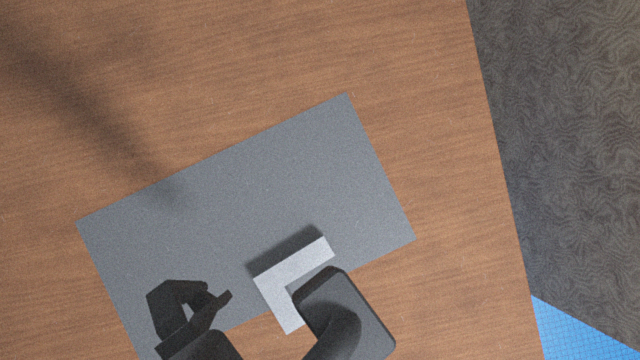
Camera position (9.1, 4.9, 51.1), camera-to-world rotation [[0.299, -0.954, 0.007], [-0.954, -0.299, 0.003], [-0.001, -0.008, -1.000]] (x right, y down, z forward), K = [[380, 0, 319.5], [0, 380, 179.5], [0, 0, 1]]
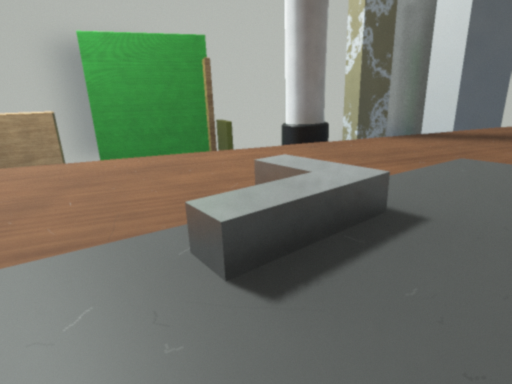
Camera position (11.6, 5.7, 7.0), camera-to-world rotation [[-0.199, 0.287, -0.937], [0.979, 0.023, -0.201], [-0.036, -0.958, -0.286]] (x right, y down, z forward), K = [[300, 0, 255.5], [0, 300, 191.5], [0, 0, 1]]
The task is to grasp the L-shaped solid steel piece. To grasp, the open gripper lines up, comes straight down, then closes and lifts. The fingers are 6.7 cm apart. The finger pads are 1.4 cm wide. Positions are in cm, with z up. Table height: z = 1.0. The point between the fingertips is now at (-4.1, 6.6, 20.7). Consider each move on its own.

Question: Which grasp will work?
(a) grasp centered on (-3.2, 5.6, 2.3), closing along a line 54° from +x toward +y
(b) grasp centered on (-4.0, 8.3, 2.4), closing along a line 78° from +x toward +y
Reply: (a)

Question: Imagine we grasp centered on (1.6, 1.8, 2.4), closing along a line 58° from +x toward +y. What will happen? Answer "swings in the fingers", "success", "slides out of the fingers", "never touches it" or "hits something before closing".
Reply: swings in the fingers
